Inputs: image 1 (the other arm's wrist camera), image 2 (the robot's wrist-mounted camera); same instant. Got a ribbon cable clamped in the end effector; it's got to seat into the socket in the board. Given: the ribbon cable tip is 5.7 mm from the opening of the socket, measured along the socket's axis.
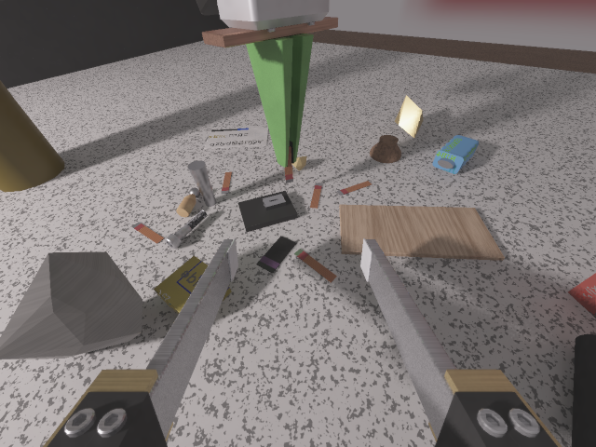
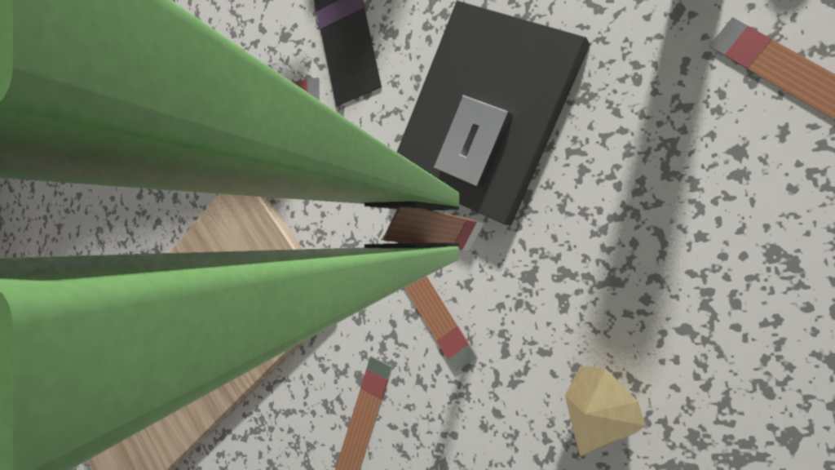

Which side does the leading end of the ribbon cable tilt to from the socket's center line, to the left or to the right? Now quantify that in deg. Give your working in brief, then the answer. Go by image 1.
Leading end at (289, 182)
20 mm back along its center line: (288, 165)
If it were straight, that would be at (288, 165)
The difference has a component of 0.2 px to the left
At about 1.04 px/mm, that's 0.2 / 1.04 = 0.2 mm
Its rear end leans asin(0.2 / 20) = 1° that way, so its leading end points to the right
Answer: 1° right
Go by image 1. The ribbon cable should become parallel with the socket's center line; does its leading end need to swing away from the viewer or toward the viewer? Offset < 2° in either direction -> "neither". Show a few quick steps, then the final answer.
Leading end at (289, 182)
20 mm back along its center line: (288, 165)
If it were straight, that would be at (288, 165)
The difference has a component of 0.5 px toward the viewer
At about 0.58 px/mm, that's 0.5 / 0.58 = 0.9 mm
Its rear end leans asin(0.9 / 20) = 3° that way, so its leading end points away from the viewer
Answer: toward
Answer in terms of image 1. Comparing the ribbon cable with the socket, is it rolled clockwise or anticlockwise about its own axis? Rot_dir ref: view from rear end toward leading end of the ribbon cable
clockwise
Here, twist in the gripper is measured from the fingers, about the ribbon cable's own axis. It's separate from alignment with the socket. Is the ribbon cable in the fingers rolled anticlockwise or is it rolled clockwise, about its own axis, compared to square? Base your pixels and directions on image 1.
clockwise
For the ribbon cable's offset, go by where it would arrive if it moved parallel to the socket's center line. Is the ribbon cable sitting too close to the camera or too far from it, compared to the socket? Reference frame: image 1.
Too far
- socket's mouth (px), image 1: (273, 200)
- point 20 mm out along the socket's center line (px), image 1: (271, 183)
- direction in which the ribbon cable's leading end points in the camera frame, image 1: [0.05, 0.66, 0.75]
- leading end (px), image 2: (474, 236)
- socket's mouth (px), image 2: (469, 139)
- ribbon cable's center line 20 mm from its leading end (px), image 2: (439, 230)
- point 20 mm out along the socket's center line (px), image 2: (437, 124)
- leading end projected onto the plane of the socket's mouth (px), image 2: (482, 237)
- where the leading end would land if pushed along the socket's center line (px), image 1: (290, 186)
